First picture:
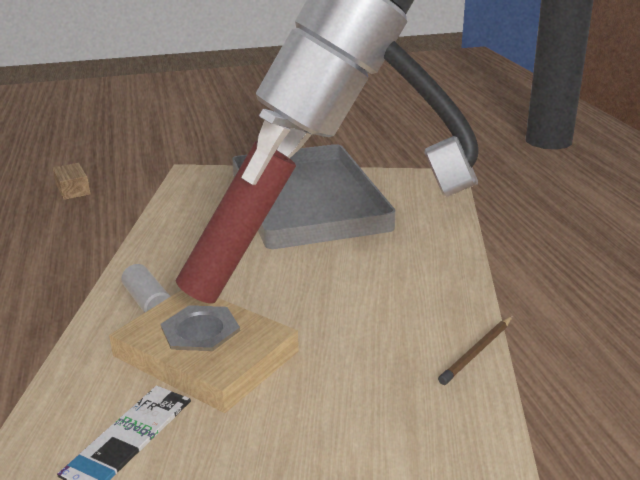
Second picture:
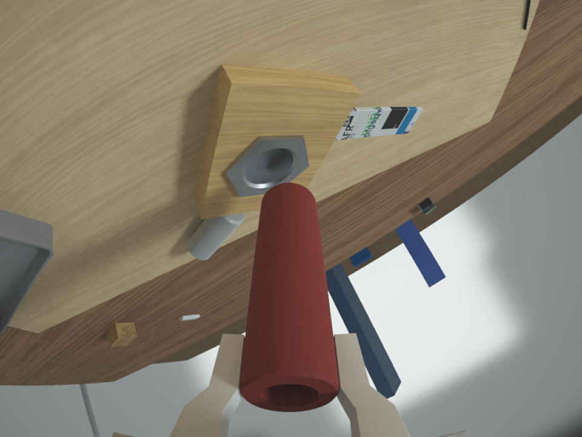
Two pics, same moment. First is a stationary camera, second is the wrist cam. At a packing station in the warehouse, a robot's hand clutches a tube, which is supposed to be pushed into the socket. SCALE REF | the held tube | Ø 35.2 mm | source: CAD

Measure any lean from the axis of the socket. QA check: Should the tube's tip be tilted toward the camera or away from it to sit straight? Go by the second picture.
The tip should be tilted 32° toward the camera.
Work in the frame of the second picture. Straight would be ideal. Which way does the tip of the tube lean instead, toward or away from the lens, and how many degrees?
Away from the lens, 32°
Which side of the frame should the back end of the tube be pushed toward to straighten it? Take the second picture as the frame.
Right
